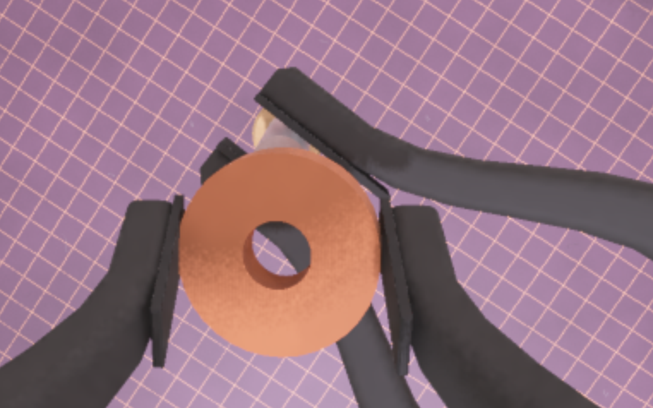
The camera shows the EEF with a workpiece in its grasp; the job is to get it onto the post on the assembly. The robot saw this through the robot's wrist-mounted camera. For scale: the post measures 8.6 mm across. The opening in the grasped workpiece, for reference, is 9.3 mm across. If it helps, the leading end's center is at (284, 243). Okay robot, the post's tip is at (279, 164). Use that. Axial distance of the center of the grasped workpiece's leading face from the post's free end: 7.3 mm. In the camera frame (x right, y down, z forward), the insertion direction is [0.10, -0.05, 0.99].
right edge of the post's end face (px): (307, 164)
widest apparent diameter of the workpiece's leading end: 195 px
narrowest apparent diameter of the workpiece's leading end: 187 px
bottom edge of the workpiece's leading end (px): (284, 338)
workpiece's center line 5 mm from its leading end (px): (280, 250)
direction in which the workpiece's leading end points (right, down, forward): [0.19, -0.03, 0.98]
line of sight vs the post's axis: 8°
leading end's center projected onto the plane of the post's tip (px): (286, 232)
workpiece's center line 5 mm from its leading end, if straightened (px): (283, 250)
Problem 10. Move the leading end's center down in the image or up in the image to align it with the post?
up
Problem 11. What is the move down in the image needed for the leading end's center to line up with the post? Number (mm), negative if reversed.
-10
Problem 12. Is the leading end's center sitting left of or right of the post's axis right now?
right
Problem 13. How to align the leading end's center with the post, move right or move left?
left
